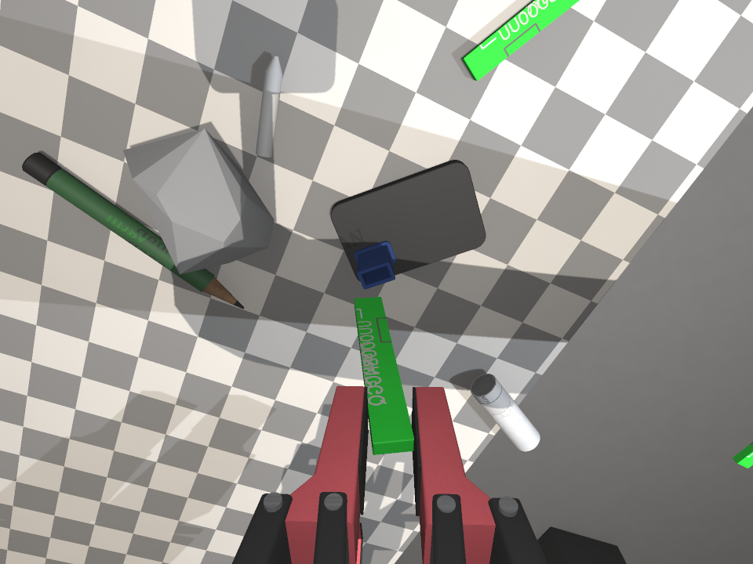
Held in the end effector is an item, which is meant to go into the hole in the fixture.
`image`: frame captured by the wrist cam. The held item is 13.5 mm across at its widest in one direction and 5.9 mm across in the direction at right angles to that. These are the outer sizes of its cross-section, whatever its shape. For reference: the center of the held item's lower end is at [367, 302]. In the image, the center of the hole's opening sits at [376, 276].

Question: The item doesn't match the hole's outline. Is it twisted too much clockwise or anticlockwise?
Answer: clockwise

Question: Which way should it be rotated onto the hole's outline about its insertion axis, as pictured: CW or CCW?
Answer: CCW

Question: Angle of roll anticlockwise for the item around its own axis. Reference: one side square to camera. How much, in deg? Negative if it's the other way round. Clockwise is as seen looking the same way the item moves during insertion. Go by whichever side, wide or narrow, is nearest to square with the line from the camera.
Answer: -7

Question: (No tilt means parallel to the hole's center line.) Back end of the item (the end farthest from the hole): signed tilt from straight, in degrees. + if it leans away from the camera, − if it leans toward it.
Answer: 2°

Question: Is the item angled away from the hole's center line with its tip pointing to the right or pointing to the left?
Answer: Left

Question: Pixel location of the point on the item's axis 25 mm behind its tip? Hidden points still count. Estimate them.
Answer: [373, 331]

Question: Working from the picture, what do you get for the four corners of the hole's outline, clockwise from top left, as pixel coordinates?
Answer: [361, 274], [386, 266], [391, 277], [366, 286]

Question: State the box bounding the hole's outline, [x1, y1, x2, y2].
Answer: [361, 266, 391, 286]

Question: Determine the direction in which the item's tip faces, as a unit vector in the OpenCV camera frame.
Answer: [-0.11, -0.49, 0.87]

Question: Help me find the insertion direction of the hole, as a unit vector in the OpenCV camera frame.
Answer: [-0.03, -0.46, 0.89]

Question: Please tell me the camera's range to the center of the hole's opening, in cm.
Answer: 25.0 cm

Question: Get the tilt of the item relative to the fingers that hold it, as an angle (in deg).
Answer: 9°

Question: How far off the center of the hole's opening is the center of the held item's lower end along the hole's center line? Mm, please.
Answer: 32.4 mm

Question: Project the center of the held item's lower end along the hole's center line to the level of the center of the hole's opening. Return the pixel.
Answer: [367, 273]
